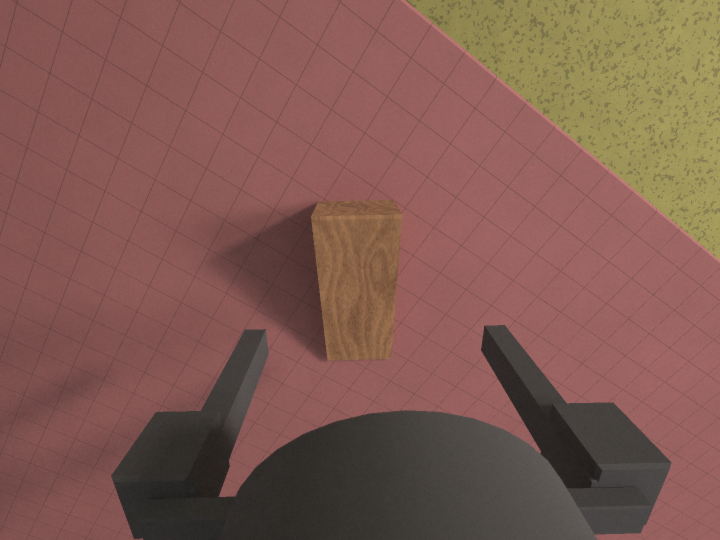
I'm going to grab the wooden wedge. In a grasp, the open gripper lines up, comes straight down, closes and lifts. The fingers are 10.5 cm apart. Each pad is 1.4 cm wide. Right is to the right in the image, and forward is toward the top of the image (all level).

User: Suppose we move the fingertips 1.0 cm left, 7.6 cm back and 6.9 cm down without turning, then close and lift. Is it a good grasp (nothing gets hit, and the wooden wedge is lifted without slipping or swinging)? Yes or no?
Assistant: No

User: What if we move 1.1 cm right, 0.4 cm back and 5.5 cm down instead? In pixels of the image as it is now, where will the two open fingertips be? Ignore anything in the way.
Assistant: (304, 298) and (468, 296)

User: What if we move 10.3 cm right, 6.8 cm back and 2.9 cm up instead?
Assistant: (480, 493) and (693, 487)

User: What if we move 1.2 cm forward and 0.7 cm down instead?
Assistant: (268, 313) and (480, 309)

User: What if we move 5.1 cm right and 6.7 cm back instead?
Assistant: (371, 444) and (557, 439)
